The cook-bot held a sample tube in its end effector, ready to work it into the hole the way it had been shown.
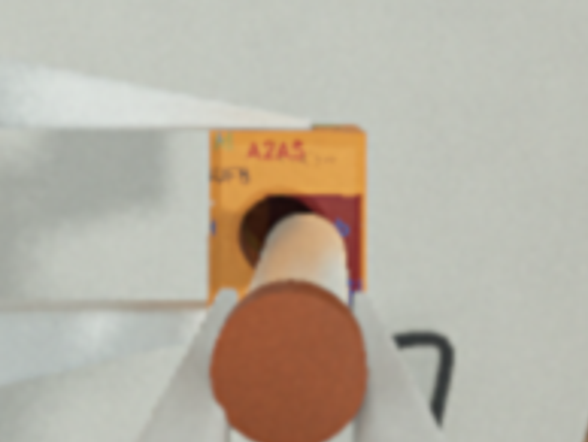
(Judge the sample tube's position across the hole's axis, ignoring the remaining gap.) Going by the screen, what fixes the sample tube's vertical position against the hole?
Bring it higher

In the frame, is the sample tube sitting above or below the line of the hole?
Below

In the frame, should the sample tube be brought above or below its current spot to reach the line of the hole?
Above

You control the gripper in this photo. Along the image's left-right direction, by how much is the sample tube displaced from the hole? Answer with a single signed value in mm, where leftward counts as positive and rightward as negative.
-4.1 mm

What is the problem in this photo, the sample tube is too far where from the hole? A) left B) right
B

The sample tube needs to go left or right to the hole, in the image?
Left
